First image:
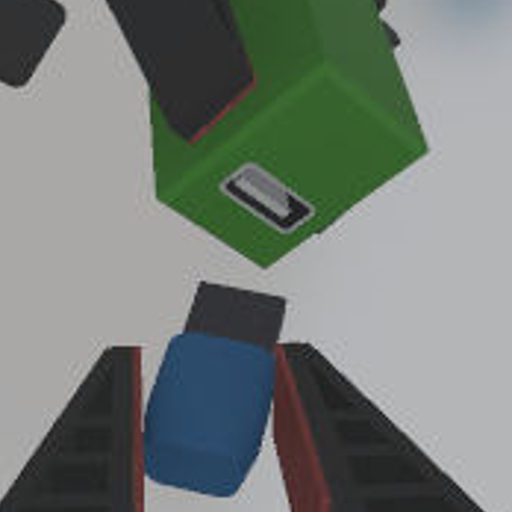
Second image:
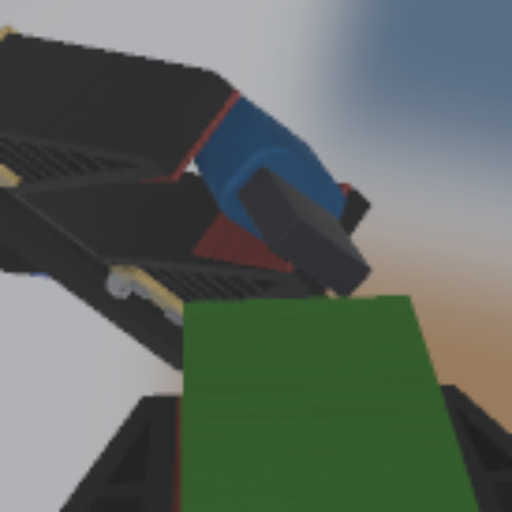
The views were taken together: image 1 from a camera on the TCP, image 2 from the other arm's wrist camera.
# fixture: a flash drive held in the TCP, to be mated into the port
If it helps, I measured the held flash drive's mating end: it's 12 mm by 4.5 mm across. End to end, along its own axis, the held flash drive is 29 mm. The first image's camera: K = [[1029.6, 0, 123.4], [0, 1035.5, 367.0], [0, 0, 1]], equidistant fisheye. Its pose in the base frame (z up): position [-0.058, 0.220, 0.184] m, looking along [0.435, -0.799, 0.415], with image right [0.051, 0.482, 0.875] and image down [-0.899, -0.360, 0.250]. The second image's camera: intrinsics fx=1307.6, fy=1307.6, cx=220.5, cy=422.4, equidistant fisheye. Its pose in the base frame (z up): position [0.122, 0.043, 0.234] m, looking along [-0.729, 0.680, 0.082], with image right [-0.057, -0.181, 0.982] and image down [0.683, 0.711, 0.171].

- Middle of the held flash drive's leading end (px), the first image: [242, 299]
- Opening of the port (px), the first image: [268, 199]
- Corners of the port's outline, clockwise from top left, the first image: [222, 186], [250, 164], [312, 210], [285, 231]
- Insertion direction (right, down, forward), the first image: [-0.02, -0.79, 0.61]
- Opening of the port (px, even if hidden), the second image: [296, 389]
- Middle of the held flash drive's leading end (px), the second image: [323, 261]
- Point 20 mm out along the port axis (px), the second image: [284, 302]
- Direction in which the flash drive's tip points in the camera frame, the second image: [0.29, 0.62, -0.73]
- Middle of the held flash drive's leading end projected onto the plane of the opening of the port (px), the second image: [331, 302]
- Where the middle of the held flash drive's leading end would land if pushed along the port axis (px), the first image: [235, 248]

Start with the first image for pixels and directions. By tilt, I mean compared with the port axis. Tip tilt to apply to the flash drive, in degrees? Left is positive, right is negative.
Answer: +17°

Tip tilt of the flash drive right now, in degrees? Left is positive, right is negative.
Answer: -17°

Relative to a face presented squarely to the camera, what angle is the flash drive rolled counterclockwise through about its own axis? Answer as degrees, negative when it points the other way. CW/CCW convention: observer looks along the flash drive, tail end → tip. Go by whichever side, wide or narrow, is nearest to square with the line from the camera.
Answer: 8

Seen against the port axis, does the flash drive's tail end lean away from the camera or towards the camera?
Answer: Towards

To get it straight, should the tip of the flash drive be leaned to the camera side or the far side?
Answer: Lean it 7° to the camera side.

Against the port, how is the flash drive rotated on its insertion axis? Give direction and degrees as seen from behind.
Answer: Anticlockwise 43°

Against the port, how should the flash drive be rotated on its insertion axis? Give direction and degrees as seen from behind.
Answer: Clockwise 43°

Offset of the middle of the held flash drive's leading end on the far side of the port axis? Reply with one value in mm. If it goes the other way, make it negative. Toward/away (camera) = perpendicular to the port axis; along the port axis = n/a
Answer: 8.5

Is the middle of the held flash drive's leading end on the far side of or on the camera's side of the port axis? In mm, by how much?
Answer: Far side, 8.5 mm
